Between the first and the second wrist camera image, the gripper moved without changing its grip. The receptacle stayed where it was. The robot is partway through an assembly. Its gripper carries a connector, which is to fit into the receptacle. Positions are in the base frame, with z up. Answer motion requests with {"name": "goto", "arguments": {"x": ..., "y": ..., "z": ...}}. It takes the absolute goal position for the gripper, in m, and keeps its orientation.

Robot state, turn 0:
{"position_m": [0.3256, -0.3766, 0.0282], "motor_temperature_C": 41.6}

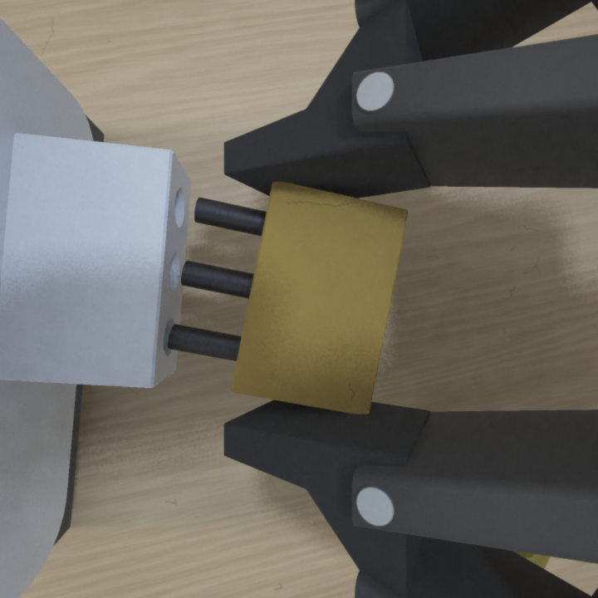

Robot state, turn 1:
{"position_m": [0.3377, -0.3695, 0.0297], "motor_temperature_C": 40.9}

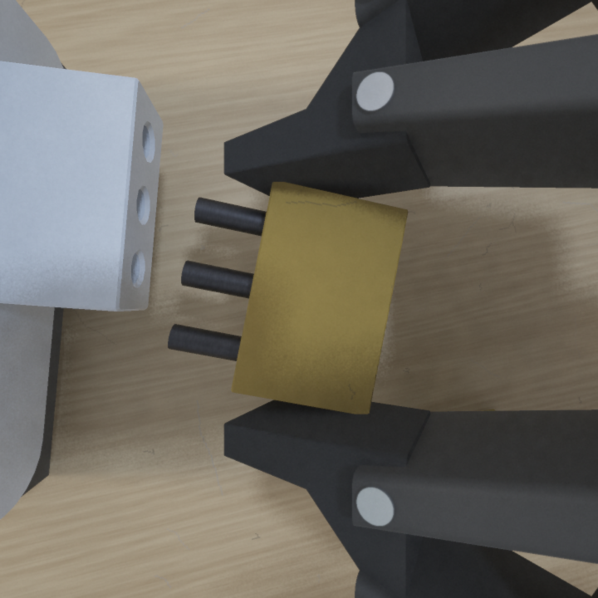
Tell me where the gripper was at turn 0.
[0.3256, -0.3766, 0.0282]
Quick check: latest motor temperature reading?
40.9 C
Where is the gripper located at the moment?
[0.3377, -0.3695, 0.0297]
